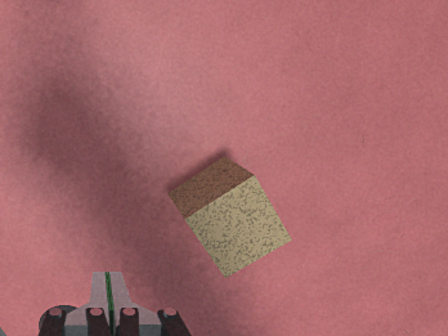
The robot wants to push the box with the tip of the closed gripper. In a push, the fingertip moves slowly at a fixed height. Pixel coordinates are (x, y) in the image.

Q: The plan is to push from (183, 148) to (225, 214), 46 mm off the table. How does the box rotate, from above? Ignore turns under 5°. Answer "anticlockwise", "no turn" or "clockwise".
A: no turn

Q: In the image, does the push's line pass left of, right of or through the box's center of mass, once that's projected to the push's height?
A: Through it

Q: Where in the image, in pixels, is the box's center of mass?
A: (224, 215)

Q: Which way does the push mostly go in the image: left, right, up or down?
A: down
